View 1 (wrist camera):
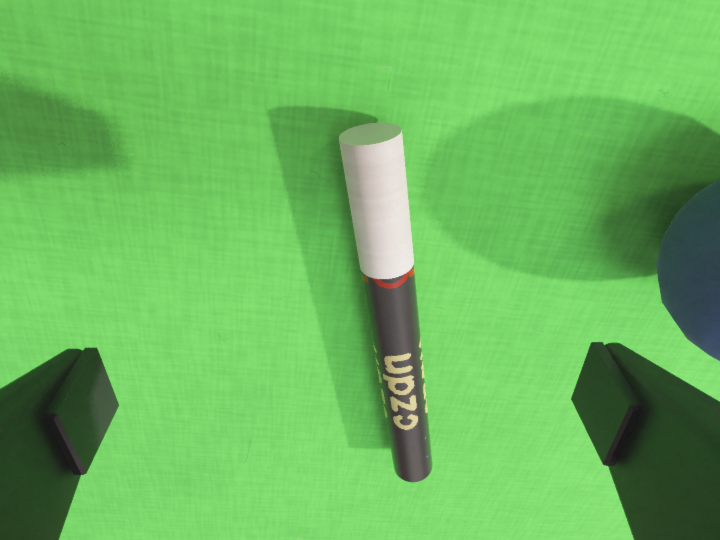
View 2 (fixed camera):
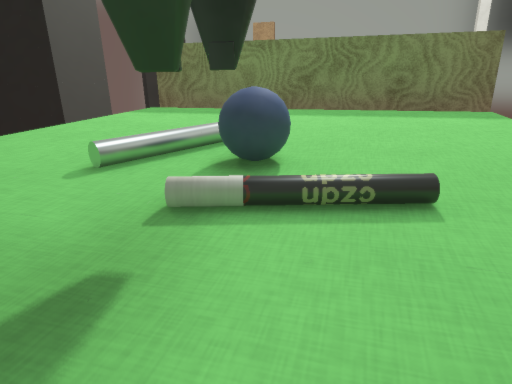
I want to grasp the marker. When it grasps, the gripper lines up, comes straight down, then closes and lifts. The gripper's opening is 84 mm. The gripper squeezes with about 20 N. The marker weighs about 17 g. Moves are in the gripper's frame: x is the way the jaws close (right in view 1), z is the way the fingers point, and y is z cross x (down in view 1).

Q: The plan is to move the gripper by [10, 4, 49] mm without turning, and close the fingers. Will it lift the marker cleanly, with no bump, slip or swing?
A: No
